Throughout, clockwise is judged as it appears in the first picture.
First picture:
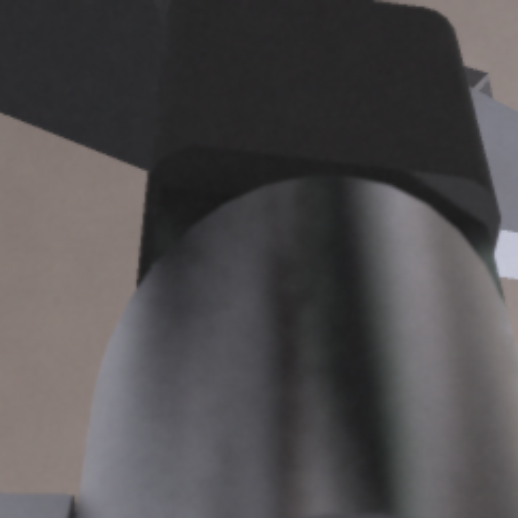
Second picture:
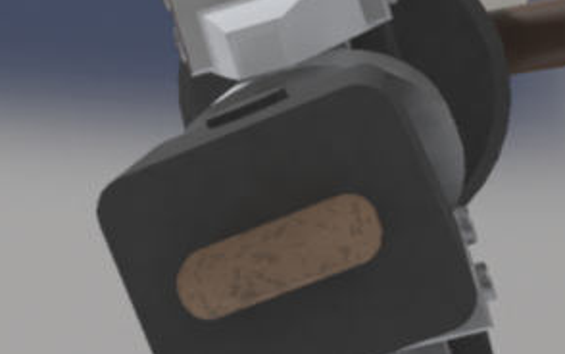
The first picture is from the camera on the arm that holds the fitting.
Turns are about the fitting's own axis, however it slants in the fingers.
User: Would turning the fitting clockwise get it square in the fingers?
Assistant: No
